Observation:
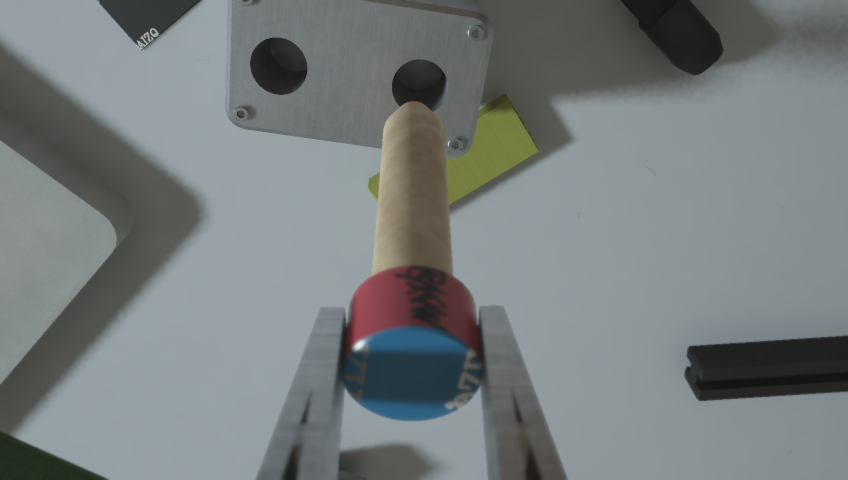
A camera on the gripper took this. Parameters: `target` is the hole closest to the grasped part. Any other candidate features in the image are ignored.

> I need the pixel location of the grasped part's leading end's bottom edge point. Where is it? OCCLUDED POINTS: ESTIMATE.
[413, 131]
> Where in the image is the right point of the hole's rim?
[447, 87]
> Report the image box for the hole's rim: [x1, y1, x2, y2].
[391, 59, 447, 115]
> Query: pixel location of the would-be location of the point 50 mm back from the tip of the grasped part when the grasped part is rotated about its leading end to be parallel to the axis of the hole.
[413, 183]
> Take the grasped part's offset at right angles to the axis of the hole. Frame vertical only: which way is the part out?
Toward the bottom
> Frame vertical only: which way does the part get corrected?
Toward the top
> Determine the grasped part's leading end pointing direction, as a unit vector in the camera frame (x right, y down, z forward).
[0.00, -0.61, 0.79]
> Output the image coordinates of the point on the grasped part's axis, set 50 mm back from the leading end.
[413, 222]
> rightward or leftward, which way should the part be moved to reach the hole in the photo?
rightward
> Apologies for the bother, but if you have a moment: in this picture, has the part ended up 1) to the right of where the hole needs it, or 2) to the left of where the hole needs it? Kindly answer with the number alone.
2
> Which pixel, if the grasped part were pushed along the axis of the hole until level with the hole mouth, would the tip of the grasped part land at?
[413, 102]
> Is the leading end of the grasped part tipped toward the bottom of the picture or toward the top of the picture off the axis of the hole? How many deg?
up, 11°
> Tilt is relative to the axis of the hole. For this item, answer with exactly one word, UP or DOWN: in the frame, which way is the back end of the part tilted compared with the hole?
DOWN
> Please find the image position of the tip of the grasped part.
[413, 116]
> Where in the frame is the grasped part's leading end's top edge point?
[413, 101]
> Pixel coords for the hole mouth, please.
[419, 87]
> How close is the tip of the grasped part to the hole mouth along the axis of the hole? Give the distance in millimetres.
Unclear from nearly end-on: probably 4 to 26 mm. A side view would settle it.
